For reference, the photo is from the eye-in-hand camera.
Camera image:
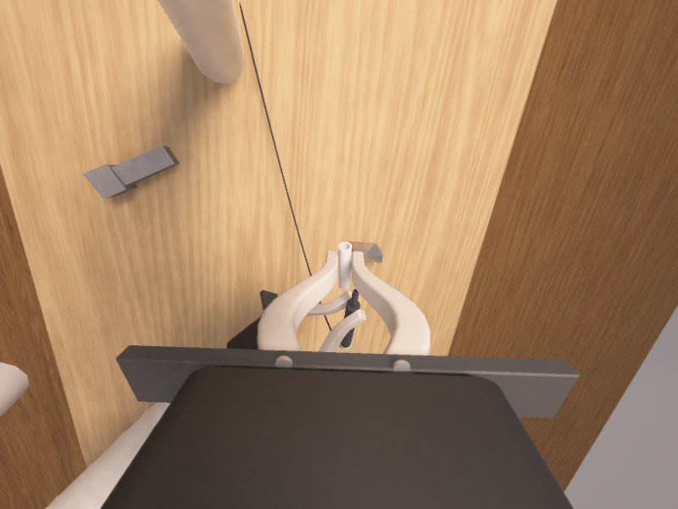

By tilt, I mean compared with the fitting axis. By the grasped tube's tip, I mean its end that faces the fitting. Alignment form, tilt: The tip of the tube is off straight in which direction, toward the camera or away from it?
The tip is off straight by 7° toward the camera.
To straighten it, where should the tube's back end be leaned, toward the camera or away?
It should be leaned toward the camera.
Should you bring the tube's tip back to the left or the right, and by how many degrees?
The left, 4°
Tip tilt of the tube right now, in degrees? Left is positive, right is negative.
-4°
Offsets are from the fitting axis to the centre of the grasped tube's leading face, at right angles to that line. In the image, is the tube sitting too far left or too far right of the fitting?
Left
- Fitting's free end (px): (355, 291)
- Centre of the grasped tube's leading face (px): (344, 285)
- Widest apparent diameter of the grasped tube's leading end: 11 px
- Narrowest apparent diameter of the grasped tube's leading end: 9 px
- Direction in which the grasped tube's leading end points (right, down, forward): [0.00, 0.72, 0.69]
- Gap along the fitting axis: 6.8 mm
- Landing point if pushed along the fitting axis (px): (343, 290)
